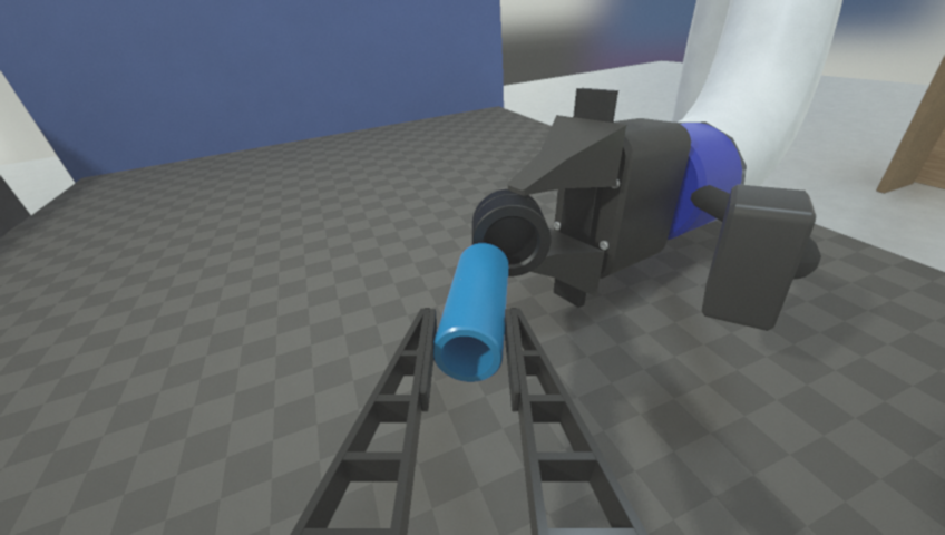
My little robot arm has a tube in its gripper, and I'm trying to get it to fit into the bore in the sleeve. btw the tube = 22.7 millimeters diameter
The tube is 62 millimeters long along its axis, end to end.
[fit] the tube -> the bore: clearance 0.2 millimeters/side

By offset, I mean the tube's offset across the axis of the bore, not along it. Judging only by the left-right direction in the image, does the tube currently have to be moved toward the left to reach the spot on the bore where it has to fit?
No

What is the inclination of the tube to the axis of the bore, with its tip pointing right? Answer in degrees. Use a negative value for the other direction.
6

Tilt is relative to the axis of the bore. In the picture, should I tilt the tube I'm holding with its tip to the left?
Yes

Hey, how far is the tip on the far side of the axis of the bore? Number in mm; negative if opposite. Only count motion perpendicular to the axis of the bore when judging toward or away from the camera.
9
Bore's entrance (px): (511, 242)
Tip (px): (483, 266)
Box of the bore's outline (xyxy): [485, 218, 537, 265]
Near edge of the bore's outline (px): (509, 218)
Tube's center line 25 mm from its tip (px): (478, 295)
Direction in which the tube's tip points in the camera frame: [0.11, -0.47, 0.88]
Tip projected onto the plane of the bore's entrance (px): (483, 264)
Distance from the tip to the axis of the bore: 16 mm
